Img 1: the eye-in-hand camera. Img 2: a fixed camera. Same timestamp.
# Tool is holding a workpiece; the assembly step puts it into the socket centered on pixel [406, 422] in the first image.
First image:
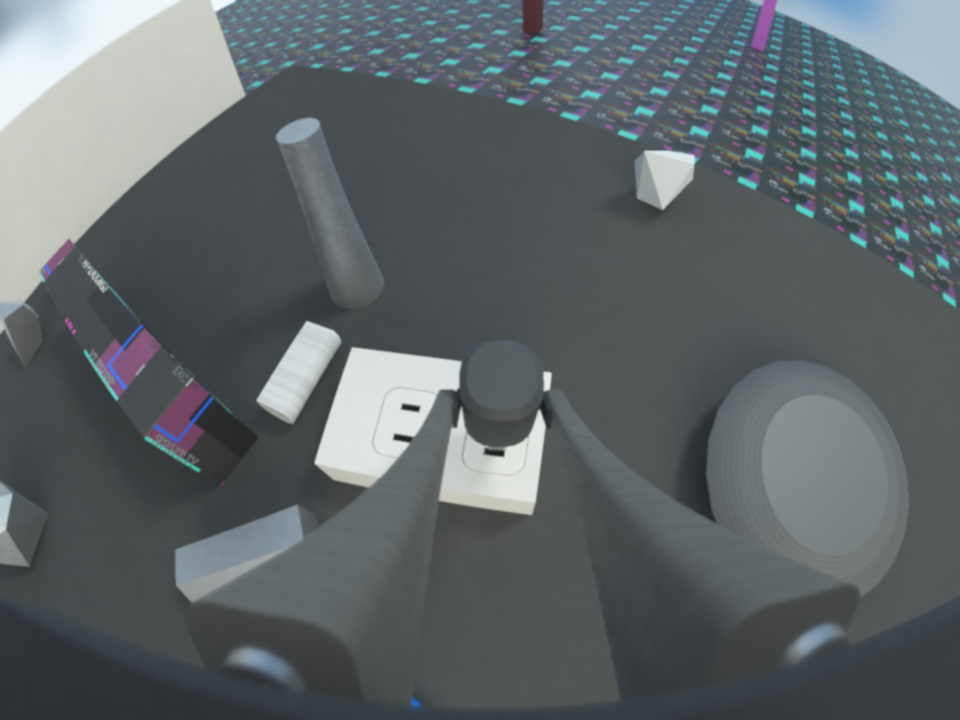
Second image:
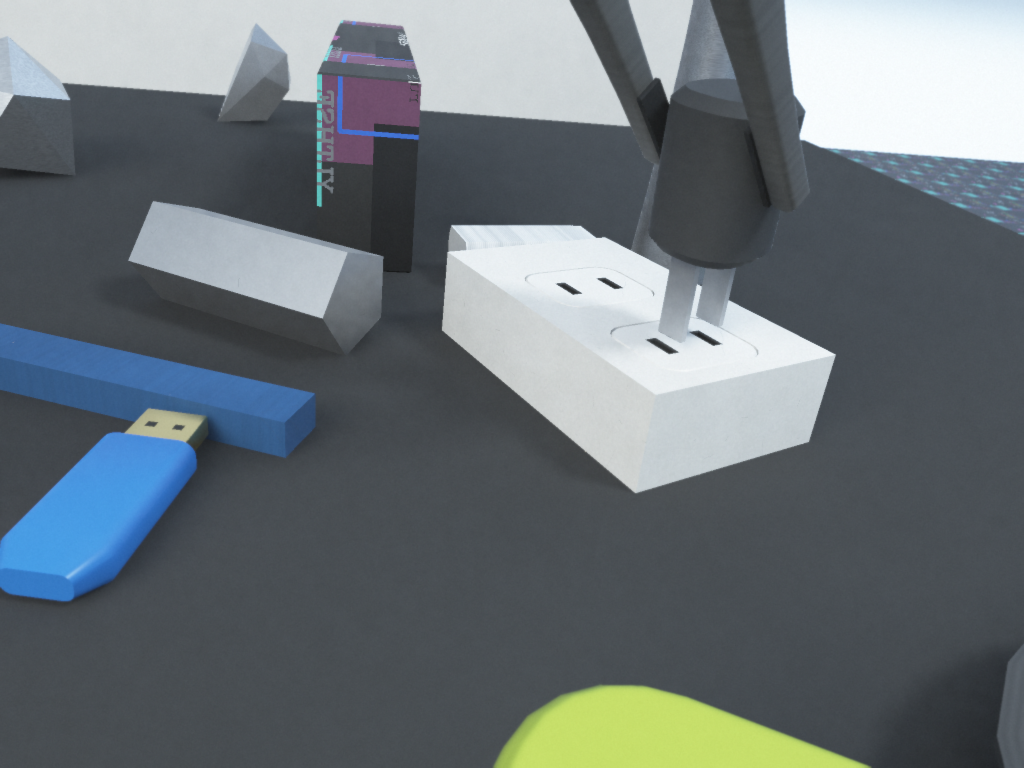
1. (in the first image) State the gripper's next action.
Swing the workpiece's rear end 5° to the far side, pivoting on its bottom. Twist it 9° clockwise, as seen from its rear end. Shift the workpiece 31.6 mm left and 14.2 mm to the far side. Then guide it straight in.
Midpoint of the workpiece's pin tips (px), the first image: [497, 431]
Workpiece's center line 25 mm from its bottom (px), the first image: [499, 407]
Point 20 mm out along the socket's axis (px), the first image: [395, 400]
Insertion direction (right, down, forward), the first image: [0.04, 0.51, 0.86]
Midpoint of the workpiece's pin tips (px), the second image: [690, 329]
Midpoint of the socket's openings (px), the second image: [589, 285]
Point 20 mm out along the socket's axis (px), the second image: [601, 206]
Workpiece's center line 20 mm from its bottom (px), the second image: [708, 242]
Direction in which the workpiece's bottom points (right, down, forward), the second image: [-0.07, 0.85, 0.52]
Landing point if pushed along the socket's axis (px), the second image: [687, 341]
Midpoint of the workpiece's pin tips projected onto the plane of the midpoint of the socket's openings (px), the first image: [497, 433]
